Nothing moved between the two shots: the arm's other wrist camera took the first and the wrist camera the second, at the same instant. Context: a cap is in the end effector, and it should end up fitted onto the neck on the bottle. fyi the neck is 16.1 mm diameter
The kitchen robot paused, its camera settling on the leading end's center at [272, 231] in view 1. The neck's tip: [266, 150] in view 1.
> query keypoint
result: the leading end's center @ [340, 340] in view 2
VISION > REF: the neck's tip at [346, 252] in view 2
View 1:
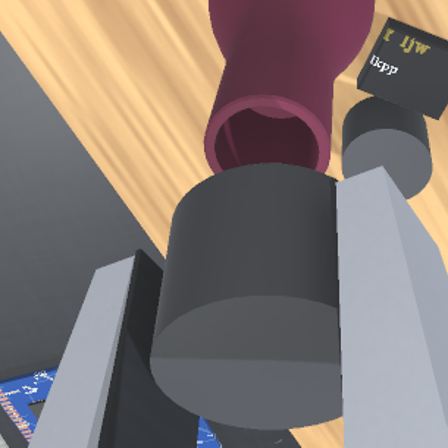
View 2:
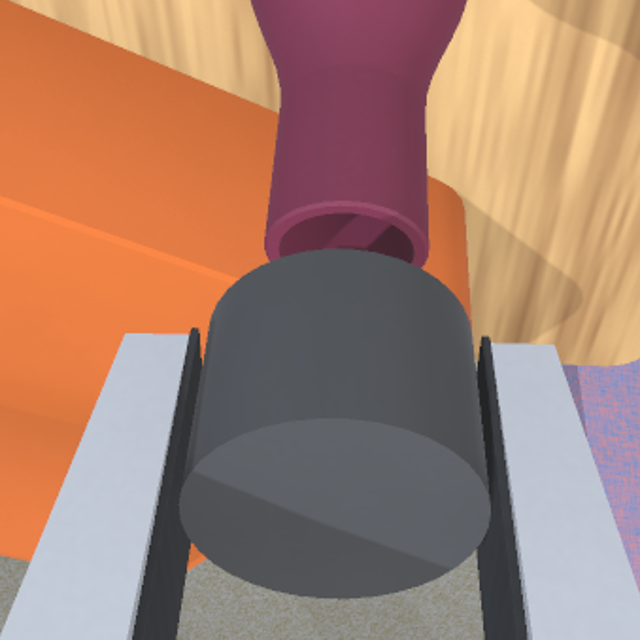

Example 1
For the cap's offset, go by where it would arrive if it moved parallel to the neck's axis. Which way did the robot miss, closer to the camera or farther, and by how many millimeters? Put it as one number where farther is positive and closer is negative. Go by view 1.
+2.6 mm
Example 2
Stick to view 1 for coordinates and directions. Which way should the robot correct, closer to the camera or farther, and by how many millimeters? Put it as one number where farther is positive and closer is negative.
-2.6 mm
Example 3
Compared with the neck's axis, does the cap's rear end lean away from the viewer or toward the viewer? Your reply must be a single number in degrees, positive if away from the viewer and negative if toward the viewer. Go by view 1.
9
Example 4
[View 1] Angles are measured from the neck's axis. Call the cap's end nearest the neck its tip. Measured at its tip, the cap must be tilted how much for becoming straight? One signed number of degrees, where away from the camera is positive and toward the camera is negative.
+9°
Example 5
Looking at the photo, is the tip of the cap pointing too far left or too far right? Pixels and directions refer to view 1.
It's pointing too far left.
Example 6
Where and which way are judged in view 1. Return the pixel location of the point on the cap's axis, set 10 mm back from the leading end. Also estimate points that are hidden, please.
[270, 315]
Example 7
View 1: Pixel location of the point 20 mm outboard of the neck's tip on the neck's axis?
[245, 274]
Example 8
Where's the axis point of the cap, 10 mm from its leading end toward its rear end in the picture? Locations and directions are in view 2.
[337, 447]
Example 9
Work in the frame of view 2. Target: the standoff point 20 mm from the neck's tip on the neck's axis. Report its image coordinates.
[336, 467]
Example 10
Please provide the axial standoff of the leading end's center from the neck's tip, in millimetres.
10.7
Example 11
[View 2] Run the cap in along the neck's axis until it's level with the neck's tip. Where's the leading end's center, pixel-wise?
[345, 232]
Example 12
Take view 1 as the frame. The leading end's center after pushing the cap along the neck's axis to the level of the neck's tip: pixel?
[280, 170]
